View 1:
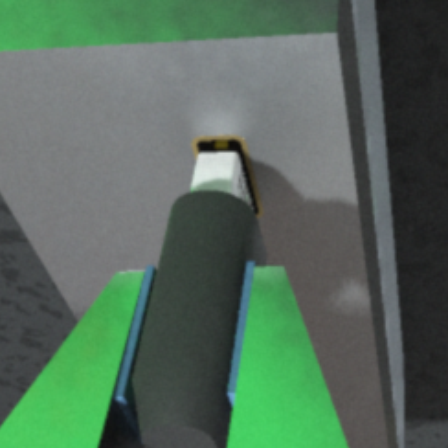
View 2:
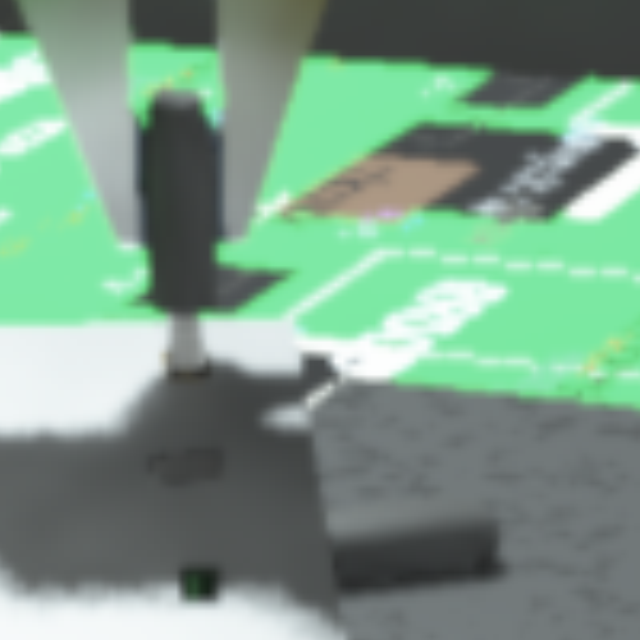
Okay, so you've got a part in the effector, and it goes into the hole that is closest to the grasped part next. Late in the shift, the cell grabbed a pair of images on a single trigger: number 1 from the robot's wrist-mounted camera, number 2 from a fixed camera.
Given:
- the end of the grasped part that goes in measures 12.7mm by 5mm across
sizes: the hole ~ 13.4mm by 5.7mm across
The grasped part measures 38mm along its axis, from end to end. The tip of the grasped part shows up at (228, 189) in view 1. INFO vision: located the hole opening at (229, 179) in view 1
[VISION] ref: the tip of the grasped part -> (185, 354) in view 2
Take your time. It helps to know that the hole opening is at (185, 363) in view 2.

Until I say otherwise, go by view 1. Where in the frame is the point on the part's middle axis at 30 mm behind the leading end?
(195, 384)

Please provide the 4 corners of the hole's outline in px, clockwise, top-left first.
(194, 140), (240, 138), (260, 214), (219, 216)

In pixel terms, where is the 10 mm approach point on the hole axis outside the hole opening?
(219, 235)

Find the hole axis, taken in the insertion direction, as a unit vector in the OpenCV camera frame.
[0.00, -0.80, 0.60]

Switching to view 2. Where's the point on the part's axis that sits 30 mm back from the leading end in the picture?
(178, 152)

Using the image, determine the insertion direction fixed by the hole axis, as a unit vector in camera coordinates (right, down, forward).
[0.05, 0.97, 0.22]

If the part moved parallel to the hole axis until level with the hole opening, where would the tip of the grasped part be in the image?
(186, 364)

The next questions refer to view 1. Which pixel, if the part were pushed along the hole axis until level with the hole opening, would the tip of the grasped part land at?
(229, 181)

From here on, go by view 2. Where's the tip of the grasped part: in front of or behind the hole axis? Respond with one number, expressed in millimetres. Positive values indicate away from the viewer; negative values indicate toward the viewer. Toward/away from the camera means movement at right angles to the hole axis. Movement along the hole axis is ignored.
0

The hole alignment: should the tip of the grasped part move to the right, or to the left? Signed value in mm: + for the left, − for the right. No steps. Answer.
0

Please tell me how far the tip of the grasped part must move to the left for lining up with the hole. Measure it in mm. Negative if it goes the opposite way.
0

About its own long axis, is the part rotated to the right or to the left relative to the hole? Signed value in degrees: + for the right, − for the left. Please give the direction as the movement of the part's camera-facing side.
0.0

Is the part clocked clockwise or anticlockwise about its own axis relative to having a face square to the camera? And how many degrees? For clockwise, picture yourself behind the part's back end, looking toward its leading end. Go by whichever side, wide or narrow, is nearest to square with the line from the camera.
Hard to tell from this view: probably between 28.0° clockwise and 6.0° anticlockwise. I'd look again from closer, or from another side.
